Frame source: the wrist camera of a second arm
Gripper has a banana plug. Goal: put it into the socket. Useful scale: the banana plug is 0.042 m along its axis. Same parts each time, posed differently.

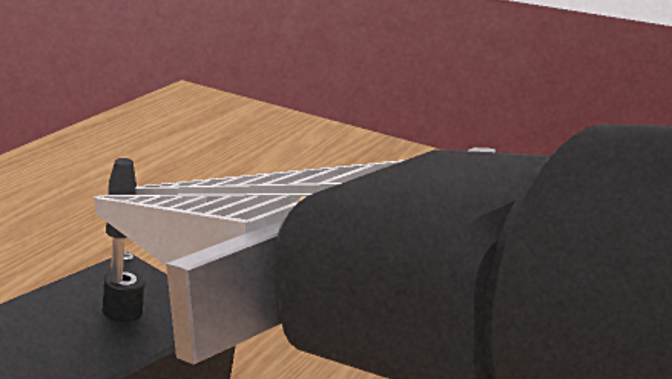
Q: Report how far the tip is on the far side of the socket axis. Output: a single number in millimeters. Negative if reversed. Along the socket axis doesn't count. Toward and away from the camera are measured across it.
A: -2.5
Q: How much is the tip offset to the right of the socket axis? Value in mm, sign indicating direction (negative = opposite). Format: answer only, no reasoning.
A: -2.7
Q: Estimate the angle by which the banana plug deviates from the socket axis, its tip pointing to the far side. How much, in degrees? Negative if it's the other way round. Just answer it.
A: 0
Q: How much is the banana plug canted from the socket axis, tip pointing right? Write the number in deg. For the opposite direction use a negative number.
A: 0

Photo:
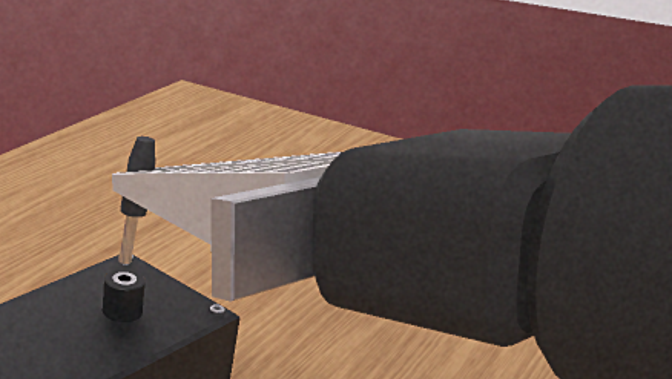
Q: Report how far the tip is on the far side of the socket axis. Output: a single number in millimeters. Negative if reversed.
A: 1.7
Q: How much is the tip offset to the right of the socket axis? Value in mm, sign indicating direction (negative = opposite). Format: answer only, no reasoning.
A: -0.5
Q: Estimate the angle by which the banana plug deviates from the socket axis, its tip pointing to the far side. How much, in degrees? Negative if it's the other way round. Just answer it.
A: -4
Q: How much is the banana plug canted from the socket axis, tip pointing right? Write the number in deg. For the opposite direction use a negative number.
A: -5

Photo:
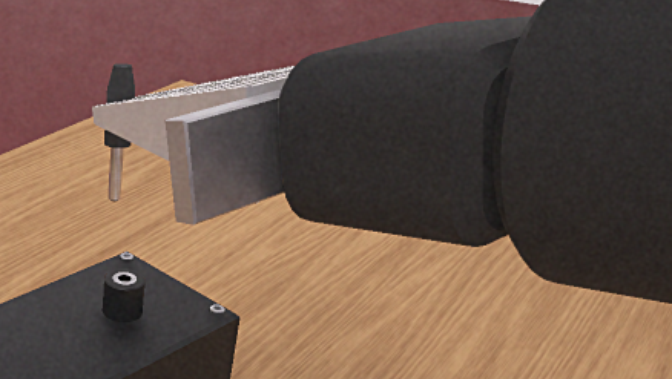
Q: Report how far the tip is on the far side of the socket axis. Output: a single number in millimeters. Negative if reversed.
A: 4.6
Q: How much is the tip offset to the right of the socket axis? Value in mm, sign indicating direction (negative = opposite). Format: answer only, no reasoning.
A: -5.0
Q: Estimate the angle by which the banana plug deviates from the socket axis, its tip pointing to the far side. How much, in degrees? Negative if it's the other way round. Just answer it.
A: -6
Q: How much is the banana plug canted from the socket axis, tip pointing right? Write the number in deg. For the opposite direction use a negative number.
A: 0

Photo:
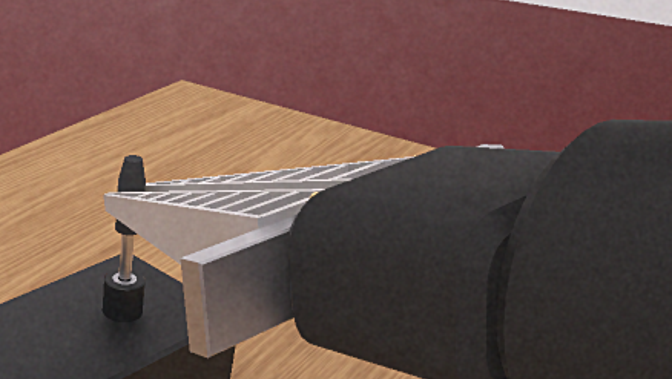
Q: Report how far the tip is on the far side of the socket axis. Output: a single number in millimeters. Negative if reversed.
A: 0.0
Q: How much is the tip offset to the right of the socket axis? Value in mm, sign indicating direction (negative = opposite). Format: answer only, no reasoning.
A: 0.0
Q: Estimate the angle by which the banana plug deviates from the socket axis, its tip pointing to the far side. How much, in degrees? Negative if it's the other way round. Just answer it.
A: 0
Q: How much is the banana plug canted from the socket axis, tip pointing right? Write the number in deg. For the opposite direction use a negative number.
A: 0

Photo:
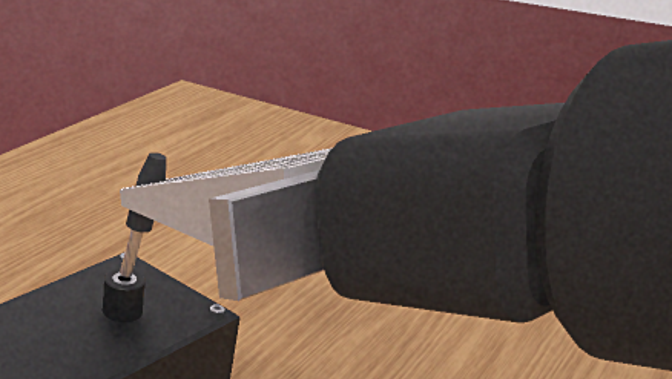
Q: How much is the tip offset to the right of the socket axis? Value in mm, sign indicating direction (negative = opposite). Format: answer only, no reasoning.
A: 0.1
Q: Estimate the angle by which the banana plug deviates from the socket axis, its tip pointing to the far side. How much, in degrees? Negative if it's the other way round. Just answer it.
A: -3
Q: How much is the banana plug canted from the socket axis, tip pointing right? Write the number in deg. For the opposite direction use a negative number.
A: -10

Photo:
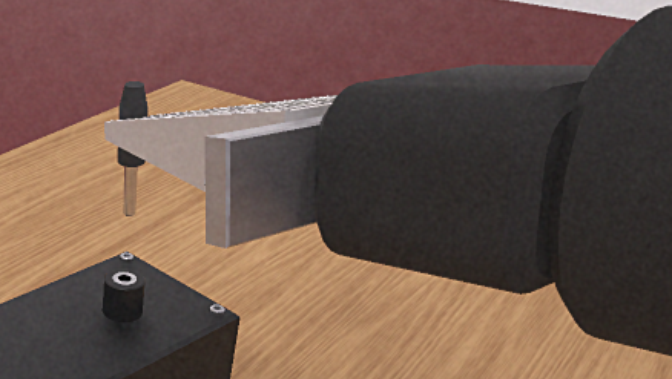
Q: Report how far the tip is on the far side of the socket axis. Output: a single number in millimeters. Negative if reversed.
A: 0.1
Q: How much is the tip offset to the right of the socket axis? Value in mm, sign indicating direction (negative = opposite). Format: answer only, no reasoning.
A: 0.0
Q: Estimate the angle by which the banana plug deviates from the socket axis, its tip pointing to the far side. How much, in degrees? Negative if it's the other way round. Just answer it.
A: 1
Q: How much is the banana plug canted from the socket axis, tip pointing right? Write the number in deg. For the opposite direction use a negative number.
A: 2

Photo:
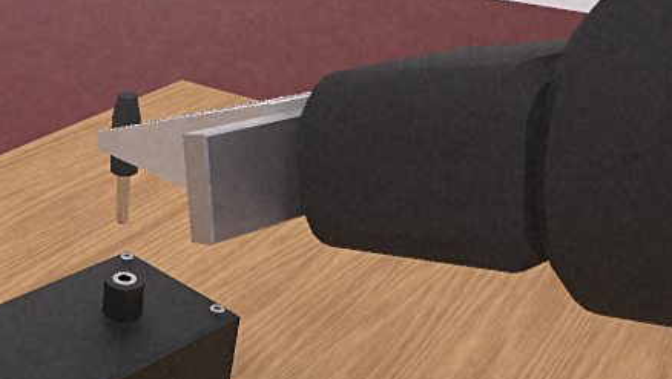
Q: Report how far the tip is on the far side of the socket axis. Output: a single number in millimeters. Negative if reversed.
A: -1.3
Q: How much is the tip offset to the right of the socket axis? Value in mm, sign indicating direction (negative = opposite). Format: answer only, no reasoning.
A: -2.1
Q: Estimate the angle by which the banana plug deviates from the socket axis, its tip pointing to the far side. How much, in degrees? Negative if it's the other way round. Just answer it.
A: 4
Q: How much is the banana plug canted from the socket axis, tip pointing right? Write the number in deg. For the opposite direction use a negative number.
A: 1
